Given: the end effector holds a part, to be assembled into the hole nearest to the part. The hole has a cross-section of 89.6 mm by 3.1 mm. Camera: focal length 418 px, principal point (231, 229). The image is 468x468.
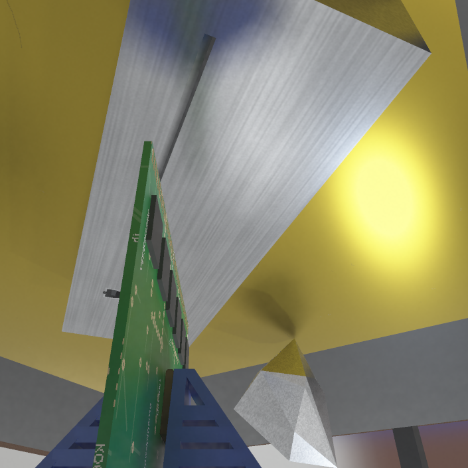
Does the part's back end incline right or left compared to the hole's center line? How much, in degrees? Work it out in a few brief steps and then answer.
Leading end at (172, 260)
50 mm back along its center line: (157, 459)
If it were straight, that would be at (154, 458)
The difference has a component of 3.5 px right
At about 4.79 px/mm, that's 3.5 / 4.79 = 0.7 mm
Its back end leans asin(0.7 / 50) = 1° that way, so its leading end points left
=> Right, 1°
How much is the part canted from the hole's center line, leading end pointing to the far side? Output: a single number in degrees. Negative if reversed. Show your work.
Leading end at (172, 260)
50 mm back along its center line: (157, 459)
If it were straight, that would be at (154, 458)
The difference has a component of 0.8 px to the far side
At about 0.9 px/mm, that's 0.8 / 0.9 = 0.9 mm
Its back end leans asin(0.9 / 50) = 1° that way, so its leading end points to the near side
=> -1
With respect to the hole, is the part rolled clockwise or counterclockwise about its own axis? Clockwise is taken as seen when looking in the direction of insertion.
Counterclockwise
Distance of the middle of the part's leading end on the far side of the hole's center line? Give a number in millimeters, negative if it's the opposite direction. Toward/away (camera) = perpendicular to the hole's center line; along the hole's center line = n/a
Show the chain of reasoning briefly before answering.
Leading end at (172, 260), hole at (164, 157)
Gap along the axis ≈ 38.9 mm
Pushed straight in, it lands at (181, 165)
Its miss has a component of 5.2 px to the far side
Scale that way ≈ 2.18 px/mm
Offset = 5.2 / 2.18 = 2.4 mm
=> 2.4
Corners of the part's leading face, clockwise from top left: (146, 148), (153, 148), (187, 322), (183, 322)
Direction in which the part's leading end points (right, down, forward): [-0.02, -0.80, 0.60]
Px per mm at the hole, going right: 3.0
